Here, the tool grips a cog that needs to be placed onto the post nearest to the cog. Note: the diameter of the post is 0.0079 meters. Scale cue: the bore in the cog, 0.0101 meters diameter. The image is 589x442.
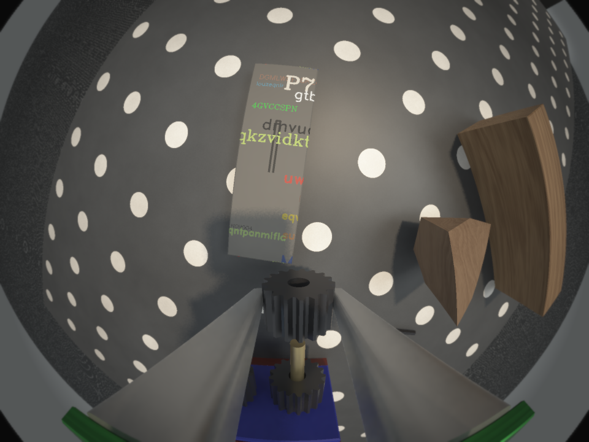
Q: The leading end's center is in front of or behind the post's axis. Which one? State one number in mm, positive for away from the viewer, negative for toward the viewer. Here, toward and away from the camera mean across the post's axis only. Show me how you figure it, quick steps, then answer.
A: Leading end at (298, 321), post at (297, 342)
Gap along the axis ≈ 13.7 mm
Pushed straight on, it lands at (298, 341)
Its miss has a component of 1.0 px away from the viewer
Scale that way ≈ 1.21 px/mm
Offset = 1.0 / 1.21 = 0.8 mm
Answer: 0.8

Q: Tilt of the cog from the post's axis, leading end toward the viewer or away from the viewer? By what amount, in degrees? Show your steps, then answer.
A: If it were straight, the cog would be seen about 54° from end-on
It's seen about 54° from end-on
Its rear end leans 54 - 54 = 0°
Answer: 0°

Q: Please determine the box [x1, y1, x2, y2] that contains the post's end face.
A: [290, 338, 305, 347]

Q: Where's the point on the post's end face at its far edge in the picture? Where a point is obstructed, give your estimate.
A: (297, 338)

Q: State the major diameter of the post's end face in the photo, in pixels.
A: 15

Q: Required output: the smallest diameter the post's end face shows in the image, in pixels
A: 9

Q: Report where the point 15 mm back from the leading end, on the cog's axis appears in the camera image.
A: (298, 295)

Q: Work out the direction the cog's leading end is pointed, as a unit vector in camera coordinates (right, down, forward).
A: [0.00, 0.99, 0.16]

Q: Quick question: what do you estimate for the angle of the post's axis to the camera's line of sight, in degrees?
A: 49

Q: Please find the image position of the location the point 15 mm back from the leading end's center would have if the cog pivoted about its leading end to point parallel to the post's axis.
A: (298, 295)
